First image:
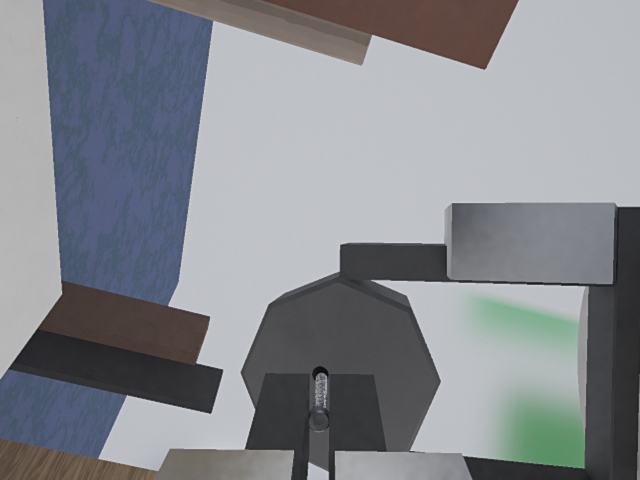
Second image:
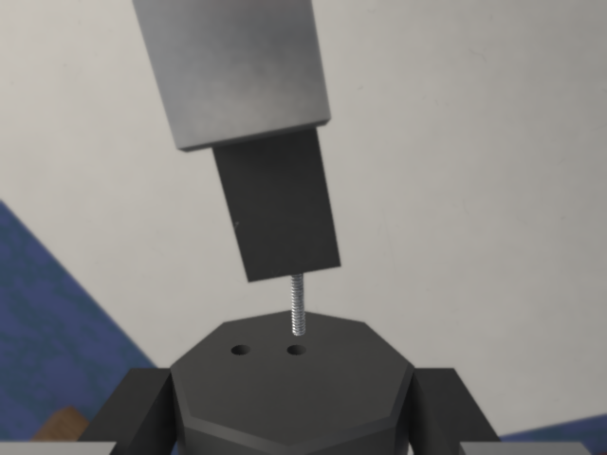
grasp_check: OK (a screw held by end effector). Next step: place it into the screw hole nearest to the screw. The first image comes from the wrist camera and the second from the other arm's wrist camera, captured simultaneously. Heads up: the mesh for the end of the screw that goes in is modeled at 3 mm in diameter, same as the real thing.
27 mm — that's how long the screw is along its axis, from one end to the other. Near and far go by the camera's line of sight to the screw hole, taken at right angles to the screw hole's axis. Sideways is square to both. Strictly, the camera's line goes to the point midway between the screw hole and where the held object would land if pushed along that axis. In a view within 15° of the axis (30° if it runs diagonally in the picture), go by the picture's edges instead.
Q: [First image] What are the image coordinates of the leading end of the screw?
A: [321, 378]
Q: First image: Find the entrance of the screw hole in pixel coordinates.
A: [320, 374]
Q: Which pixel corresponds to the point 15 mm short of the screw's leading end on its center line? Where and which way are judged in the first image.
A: [320, 400]
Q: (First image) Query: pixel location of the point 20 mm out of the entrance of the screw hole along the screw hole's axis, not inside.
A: [309, 400]
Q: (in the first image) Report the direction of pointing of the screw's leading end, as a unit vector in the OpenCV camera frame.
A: [0.02, -0.05, 1.00]
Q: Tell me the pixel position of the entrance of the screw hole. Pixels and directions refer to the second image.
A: [296, 349]
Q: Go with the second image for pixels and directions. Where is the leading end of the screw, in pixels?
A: [298, 332]
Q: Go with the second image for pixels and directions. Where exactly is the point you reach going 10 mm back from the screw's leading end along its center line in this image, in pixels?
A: [297, 294]
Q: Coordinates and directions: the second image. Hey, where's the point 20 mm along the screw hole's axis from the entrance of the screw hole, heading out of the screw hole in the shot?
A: [296, 269]
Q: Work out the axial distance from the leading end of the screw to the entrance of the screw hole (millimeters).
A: 5.1
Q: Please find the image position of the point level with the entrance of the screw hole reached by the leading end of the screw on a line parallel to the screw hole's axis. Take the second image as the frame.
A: [298, 352]
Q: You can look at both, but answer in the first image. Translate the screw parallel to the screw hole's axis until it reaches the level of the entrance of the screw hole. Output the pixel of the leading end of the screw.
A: [323, 372]
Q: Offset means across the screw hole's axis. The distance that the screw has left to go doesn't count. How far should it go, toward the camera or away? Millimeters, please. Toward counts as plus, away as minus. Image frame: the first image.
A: -0.9 mm
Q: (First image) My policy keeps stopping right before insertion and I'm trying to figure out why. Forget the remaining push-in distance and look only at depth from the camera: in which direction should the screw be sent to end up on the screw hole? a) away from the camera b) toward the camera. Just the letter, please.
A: a
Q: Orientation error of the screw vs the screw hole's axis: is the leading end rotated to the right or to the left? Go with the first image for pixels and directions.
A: Left
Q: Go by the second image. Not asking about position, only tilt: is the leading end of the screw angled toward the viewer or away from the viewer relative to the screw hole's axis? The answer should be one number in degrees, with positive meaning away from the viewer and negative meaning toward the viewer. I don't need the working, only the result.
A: 6
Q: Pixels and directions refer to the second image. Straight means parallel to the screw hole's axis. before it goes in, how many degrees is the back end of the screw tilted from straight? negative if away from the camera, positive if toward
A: +6°
